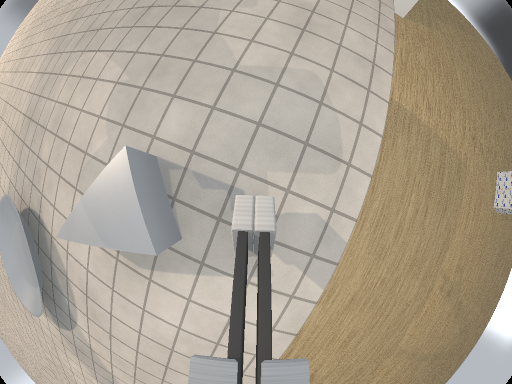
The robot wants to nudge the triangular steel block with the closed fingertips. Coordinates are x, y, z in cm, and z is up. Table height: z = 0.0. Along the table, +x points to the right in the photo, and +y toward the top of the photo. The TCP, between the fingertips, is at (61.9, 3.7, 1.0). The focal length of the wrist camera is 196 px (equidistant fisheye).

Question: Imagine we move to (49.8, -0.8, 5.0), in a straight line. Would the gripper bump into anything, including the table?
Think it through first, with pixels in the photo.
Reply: Path of the gripper's tip: (254, 211) to (61, 281)
Height above the table: 1.0 cm to 5.0 cm
After 4.2 cm, a finger hits the triangular steel block at (156, 255).
Answer: Yes
